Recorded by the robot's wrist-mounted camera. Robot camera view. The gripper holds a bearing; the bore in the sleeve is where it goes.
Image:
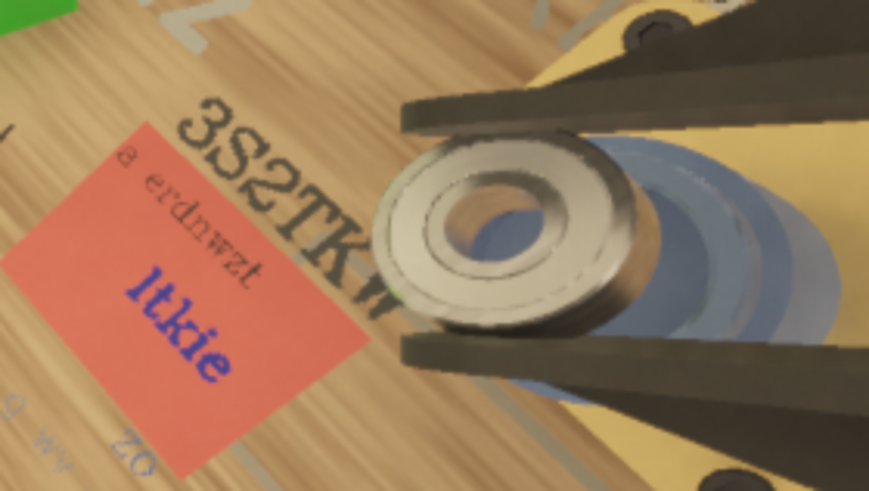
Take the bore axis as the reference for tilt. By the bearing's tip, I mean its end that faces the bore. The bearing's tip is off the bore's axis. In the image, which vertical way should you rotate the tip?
Up
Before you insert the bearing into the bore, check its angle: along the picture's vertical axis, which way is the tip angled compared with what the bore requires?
Down
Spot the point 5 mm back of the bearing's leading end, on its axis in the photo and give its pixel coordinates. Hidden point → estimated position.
(497, 227)
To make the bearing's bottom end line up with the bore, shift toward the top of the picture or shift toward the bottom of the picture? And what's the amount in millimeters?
0 mm
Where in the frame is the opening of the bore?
(580, 266)
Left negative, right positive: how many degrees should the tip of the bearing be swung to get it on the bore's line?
-3°
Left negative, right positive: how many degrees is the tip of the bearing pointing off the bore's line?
3°
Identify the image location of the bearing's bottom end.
(520, 246)
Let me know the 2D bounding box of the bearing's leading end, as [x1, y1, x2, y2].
[397, 148, 660, 348]
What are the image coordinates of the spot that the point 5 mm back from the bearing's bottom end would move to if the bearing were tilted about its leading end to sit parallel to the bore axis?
(503, 242)
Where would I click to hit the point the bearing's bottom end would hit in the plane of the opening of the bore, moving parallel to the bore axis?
(603, 266)
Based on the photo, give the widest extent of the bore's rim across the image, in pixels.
241
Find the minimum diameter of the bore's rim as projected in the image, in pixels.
183
